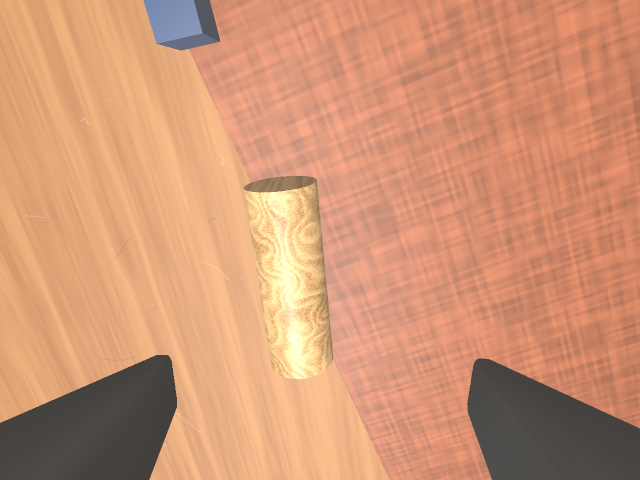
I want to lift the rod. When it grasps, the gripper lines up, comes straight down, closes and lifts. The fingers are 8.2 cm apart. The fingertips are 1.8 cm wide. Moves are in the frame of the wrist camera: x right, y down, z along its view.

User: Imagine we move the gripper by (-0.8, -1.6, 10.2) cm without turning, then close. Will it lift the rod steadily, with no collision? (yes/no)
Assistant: yes

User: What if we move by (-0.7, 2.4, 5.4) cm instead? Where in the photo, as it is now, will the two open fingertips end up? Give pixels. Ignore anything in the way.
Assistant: (205, 395) and (405, 397)

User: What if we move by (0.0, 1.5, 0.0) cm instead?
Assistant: (174, 435) and (470, 439)

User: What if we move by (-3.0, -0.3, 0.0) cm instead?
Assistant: (67, 370) and (362, 373)
